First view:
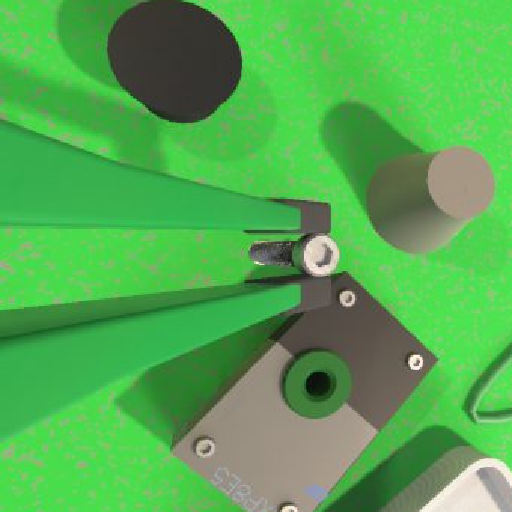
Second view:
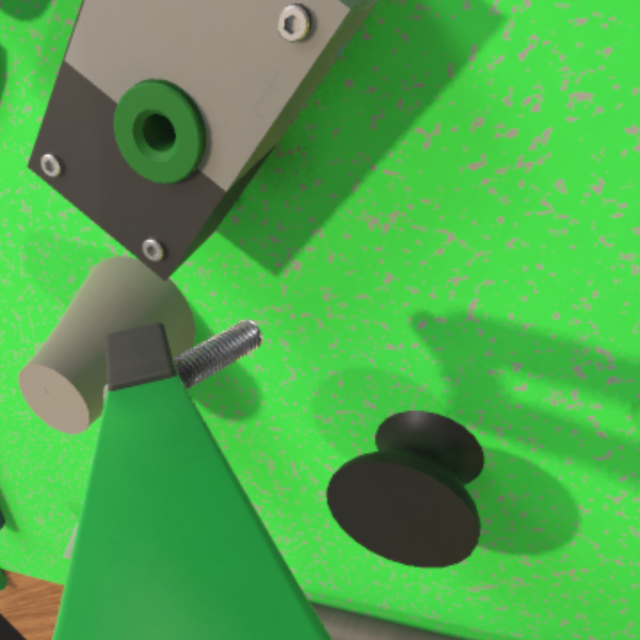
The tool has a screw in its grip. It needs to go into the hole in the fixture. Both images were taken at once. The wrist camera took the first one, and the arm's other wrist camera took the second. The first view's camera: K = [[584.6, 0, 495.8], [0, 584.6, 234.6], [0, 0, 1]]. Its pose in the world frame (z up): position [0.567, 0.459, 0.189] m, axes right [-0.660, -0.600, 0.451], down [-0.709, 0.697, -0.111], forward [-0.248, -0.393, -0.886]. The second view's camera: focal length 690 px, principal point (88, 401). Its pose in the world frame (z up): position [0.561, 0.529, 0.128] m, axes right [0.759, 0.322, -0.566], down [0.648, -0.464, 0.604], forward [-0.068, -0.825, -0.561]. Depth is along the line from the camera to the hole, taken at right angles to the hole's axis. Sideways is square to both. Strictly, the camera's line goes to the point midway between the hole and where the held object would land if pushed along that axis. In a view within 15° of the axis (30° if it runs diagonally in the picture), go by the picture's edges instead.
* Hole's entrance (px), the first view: (318, 384)
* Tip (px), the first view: (259, 252)
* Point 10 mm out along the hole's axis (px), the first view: (326, 389)
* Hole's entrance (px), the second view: (155, 136)
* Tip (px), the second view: (251, 333)
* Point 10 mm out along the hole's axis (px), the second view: (124, 159)
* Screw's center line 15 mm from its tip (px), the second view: (190, 368)
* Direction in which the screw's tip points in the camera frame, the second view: [0.81, -0.45, 0.38]
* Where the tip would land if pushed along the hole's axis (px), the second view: (269, 310)
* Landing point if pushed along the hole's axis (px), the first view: (256, 254)
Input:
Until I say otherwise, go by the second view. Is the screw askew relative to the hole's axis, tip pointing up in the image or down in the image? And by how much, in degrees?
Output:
Down, 16 deg
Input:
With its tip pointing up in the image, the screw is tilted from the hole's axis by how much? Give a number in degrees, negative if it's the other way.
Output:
-16
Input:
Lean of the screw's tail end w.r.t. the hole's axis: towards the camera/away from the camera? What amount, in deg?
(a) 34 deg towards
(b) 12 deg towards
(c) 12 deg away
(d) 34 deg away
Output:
c
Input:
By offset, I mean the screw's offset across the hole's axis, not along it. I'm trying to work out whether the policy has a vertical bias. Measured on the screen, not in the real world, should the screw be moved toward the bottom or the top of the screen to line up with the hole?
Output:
Top
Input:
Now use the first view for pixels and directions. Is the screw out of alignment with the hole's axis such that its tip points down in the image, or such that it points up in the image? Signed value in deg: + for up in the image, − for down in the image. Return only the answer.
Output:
+5
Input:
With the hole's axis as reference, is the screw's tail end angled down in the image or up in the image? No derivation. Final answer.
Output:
Down
